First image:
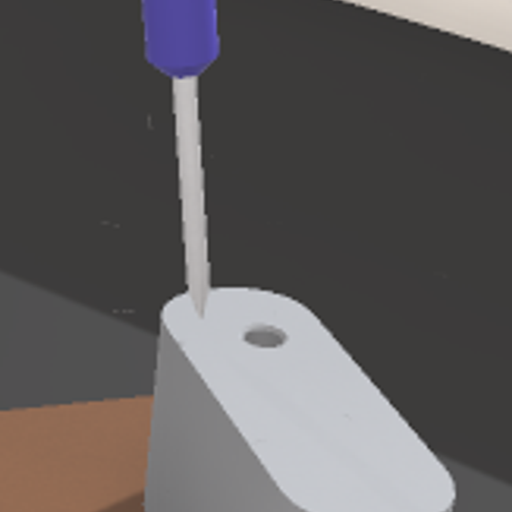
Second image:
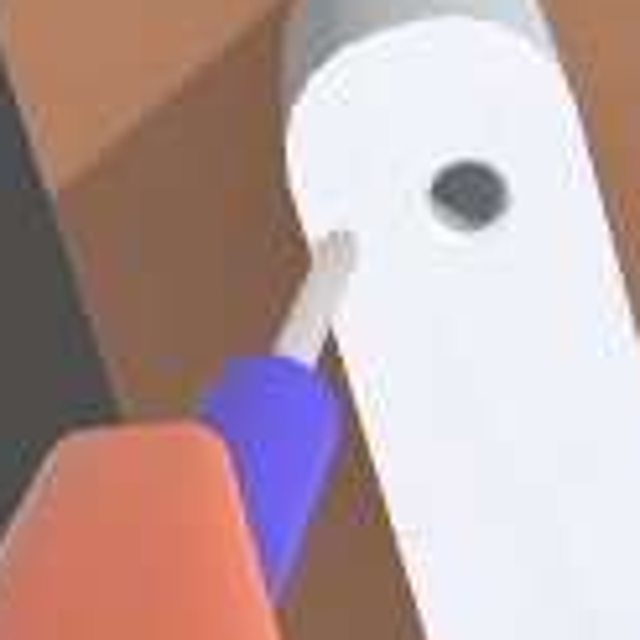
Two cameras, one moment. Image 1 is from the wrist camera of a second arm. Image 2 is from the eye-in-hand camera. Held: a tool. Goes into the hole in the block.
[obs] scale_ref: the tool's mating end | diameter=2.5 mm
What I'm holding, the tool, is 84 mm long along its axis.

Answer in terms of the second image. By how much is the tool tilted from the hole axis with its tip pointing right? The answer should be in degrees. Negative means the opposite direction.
9
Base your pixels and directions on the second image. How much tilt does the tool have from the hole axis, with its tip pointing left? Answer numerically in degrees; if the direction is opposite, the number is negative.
-9
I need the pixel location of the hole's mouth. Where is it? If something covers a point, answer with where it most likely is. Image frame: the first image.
[263, 335]
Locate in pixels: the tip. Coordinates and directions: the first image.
[201, 317]
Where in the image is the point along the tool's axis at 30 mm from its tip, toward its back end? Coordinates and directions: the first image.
[183, 69]
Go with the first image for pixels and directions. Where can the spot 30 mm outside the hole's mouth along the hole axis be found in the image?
[295, 91]
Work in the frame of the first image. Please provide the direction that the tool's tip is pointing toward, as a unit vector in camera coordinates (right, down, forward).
[0.05, 0.82, 0.57]
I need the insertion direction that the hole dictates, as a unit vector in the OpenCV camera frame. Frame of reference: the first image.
[-0.11, 0.82, 0.56]
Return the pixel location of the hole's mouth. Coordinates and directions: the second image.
[466, 201]
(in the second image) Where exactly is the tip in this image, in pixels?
[348, 230]
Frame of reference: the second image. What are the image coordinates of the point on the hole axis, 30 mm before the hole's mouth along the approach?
[501, 375]
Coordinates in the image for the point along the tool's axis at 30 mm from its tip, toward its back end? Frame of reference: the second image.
[272, 407]
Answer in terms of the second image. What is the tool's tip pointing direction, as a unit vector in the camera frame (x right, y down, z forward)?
[0.29, -0.33, 0.90]
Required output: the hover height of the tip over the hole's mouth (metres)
0.0024 m
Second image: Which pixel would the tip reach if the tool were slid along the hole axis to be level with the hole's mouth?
[347, 217]
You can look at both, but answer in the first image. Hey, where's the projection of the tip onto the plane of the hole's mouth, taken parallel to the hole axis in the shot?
[198, 336]
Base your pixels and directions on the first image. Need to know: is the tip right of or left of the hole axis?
Left
